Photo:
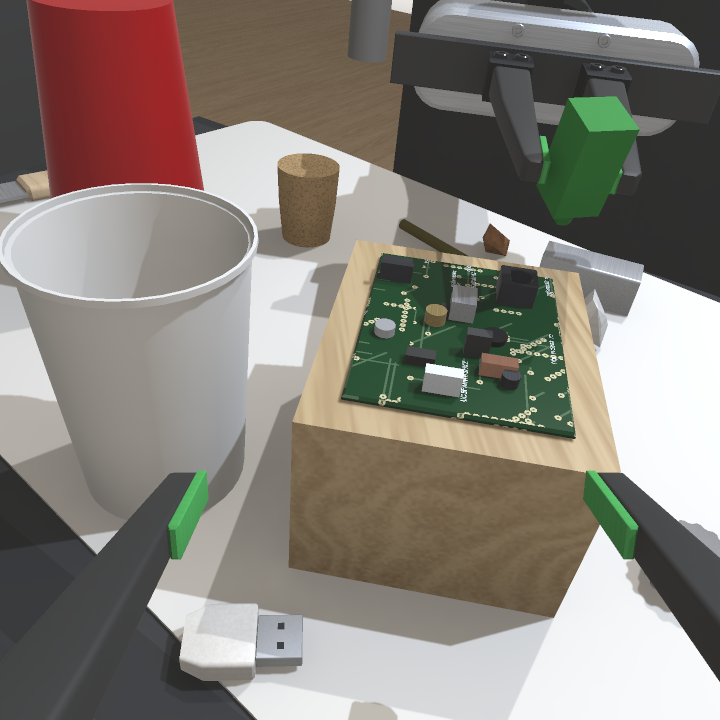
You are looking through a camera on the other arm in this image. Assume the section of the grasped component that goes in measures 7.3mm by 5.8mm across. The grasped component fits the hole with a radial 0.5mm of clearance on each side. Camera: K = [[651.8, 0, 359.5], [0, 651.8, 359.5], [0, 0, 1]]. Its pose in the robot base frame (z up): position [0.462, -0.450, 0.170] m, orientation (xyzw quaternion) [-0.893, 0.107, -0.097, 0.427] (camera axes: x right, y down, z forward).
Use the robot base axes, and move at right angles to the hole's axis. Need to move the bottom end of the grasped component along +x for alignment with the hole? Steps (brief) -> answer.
Move right ≈ -6.7 mm, along [0.82, -0.58, 0.00]
Move farther from the camera ≈ -10.5 mm, along [0.58, 0.82, 0.00]
x: -6.7 × 0.82 + -10.5 × 0.58 = -11.6 mm
So: No
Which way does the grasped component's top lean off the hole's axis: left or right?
Right
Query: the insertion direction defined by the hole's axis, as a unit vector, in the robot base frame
[0.00, 0.00, -1.00]
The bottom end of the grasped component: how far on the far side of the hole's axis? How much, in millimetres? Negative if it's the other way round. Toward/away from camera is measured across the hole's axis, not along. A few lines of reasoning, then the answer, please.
Bottom at [559, 217], hole at [519, 276]
Gap along the axis ≈ 16.9 mm
Pushed straight in, it lands at [545, 266]
Its miss has a component of 15.8 px farther from the camera
Scale that way ≈ 1.51 px/mm
Offset = 15.8 / 1.51 = 10.5 mm
So: +10.5
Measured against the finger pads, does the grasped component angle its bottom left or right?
Left
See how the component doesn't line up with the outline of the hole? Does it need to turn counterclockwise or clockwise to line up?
clockwise
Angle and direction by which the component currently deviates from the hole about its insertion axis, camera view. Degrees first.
20° counterclockwise
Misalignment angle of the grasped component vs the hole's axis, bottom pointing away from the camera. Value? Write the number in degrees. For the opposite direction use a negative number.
+14
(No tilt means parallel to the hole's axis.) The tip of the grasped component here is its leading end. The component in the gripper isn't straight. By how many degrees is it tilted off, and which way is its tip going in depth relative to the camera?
14°, tip away from the camera
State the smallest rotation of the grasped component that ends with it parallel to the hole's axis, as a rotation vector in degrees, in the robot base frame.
[-15, 4, 0]
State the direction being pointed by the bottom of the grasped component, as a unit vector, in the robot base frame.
[0.07, 0.25, -0.96]
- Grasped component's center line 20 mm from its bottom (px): [582, 162]
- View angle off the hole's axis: 61°
